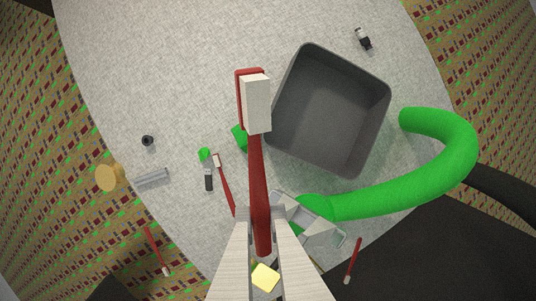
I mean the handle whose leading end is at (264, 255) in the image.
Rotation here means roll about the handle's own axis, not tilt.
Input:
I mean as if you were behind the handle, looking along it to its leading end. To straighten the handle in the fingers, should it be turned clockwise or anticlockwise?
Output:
clockwise
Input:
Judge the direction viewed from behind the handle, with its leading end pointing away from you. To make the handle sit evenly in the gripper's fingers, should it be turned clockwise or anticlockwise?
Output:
clockwise
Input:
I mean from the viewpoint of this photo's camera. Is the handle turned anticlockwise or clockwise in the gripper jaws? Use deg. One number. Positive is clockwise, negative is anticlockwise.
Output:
-15
